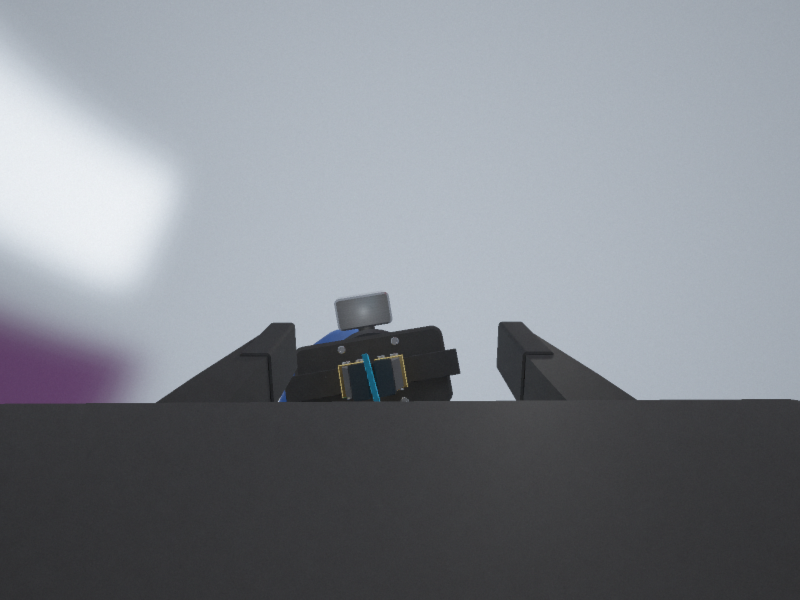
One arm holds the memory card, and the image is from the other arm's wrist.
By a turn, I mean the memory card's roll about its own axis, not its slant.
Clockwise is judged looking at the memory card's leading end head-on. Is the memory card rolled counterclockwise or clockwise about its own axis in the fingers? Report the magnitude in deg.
6 degrees counterclockwise

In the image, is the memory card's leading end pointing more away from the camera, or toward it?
toward

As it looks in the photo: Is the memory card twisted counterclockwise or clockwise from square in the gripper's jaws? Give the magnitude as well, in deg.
6 degrees counterclockwise
